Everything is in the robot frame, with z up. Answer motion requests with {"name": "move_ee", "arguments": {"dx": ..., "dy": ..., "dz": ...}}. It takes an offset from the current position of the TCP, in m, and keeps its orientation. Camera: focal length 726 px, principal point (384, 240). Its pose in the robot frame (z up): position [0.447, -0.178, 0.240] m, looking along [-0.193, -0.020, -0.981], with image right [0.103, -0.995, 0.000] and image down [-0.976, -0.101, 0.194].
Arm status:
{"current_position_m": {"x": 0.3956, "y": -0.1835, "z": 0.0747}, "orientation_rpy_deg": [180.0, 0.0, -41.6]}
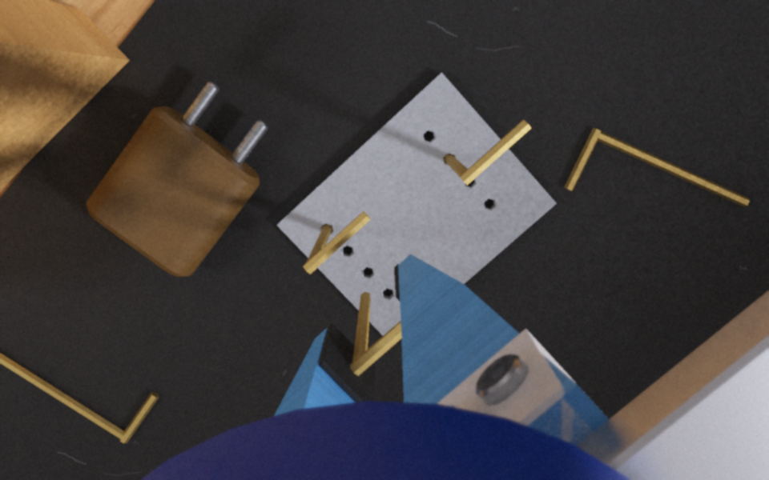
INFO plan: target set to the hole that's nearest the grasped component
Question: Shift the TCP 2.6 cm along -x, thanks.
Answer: {"name": "move_ee", "arguments": {"dx": -0.0260, "dy": 0.0000, "dz": 0.0000}}
